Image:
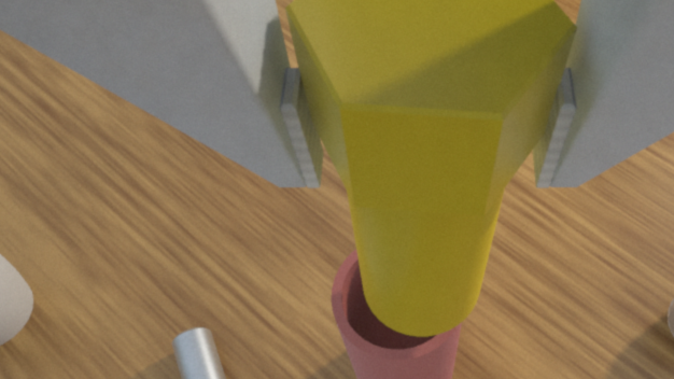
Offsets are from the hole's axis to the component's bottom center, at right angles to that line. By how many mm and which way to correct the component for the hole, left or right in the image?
5 mm left
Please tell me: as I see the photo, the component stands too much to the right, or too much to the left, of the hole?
Too much to the right
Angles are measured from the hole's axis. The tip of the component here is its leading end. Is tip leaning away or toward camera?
toward
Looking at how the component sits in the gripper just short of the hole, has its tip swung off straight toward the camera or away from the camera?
Its tip has swung 2° toward the camera.
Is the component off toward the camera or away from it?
toward
